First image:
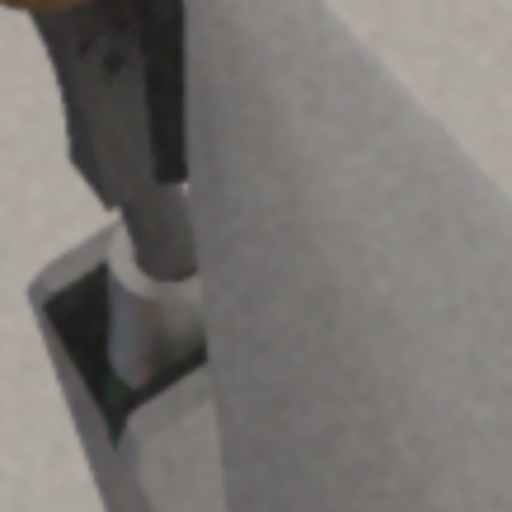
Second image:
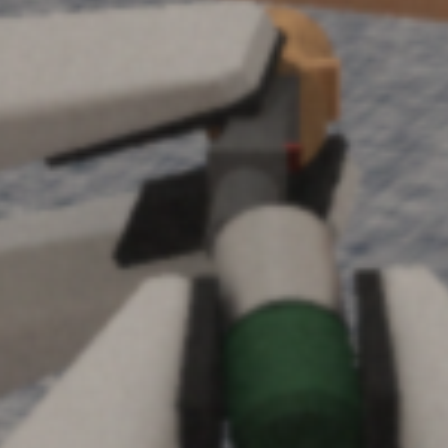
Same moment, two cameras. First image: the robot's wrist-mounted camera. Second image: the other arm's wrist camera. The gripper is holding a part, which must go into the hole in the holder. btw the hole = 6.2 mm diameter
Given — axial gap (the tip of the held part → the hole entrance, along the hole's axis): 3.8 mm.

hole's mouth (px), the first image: (169, 253)
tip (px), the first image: (171, 253)
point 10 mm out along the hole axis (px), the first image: (172, 171)
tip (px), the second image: (236, 245)
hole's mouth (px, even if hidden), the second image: (273, 256)
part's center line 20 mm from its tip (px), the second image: (254, 162)
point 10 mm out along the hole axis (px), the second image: (263, 188)
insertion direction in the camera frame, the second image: [0.13, 0.52, -0.84]
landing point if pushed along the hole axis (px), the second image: (240, 272)
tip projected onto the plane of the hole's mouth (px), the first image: (169, 283)
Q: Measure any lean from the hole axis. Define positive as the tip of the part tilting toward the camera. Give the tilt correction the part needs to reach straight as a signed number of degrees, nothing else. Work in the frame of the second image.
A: -14
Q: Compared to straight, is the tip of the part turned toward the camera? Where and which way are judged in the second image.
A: Yes
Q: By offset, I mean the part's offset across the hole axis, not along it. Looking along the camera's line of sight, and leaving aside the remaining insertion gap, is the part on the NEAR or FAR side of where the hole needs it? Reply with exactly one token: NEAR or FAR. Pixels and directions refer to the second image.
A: FAR
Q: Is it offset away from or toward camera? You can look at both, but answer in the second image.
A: Away
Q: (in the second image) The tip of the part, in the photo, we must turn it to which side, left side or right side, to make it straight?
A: right
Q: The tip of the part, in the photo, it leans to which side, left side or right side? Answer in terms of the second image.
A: left
